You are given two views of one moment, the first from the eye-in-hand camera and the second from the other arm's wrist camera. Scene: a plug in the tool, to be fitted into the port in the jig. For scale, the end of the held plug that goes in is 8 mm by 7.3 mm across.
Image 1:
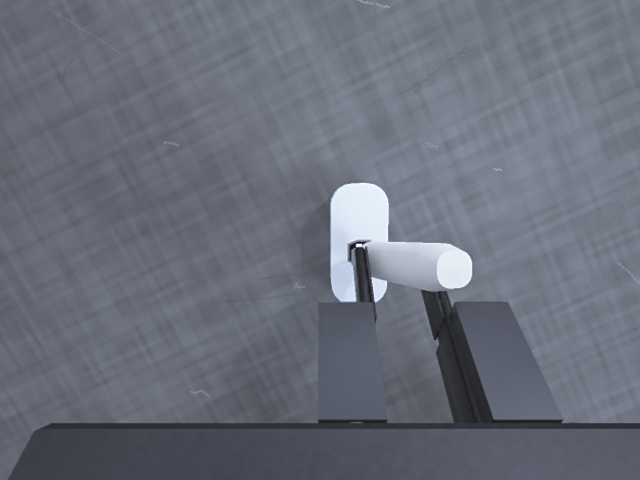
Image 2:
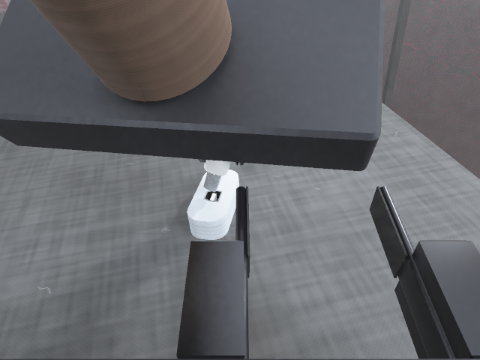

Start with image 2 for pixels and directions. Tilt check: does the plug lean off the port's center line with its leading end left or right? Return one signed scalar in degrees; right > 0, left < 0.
-19
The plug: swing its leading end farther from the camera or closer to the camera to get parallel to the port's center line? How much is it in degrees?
0 degrees
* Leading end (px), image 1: (360, 257)
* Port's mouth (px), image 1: (359, 252)
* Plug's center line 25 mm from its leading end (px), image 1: (393, 261)
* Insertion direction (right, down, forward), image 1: [0.00, -0.13, 0.99]
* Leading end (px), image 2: (210, 186)
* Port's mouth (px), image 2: (212, 195)
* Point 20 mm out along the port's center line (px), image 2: (209, 166)
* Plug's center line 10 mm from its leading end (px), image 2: (214, 172)
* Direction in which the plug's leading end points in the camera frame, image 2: [-0.27, 0.80, 0.54]
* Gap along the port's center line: 6.9 mm
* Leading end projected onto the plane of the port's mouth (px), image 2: (212, 196)
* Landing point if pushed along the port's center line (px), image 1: (358, 254)
